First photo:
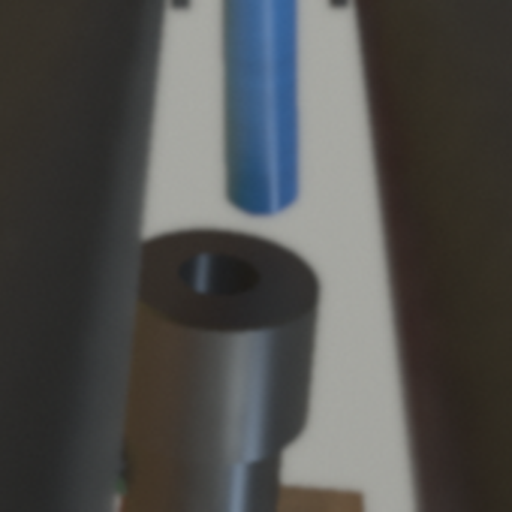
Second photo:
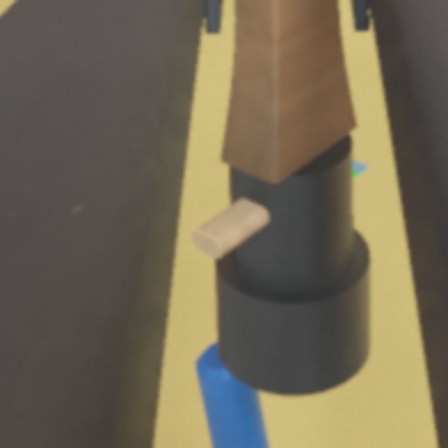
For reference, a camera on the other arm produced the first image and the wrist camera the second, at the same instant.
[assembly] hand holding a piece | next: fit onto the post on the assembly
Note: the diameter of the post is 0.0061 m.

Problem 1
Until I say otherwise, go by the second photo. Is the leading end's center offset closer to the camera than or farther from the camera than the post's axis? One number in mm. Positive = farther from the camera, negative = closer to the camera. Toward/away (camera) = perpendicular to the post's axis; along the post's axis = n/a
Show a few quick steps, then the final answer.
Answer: The second photo: leading end at (294, 344), post at (222, 354)
The first photo: leading end at (219, 274), post at (261, 202)
Let g be the gap along the axis, d the offset away from the second photo's camera, and s the offset to the right in the second photo
s ≈ 7.4 mm
In the second photo it looks -0.8 mm out along the axis: 0.8 g + 0.6 d - 0.02 s = -0.8
In the first photo it looks 5.2 mm out along the axis: 0.85 g - 0.38 d + 0.35 s = 5.2
Solving: g = 1.6 mm, d = -3.2 mm
Answer: -3.2
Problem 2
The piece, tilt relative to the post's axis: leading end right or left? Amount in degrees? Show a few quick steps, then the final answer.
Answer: Leading end at (294, 344)
30 mm back along its center line: (289, 75)
If it were straight, that would be at (244, 80)
The difference has a component of 44.7 px right
At about 10.27 px/mm, that's 44.7 / 10.27 = 4.4 mm
Its back end leans asin(4.4 / 30) = 8° that way, so its leading end points left
Answer: 8 deg left
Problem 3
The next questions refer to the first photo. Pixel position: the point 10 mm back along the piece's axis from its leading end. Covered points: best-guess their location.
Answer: (208, 397)
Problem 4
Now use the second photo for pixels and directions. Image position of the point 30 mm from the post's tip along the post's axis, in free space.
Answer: (169, 95)
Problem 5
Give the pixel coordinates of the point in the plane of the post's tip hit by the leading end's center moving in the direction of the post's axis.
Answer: (296, 357)
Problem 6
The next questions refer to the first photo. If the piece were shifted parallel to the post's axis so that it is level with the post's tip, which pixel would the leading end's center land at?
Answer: (218, 256)
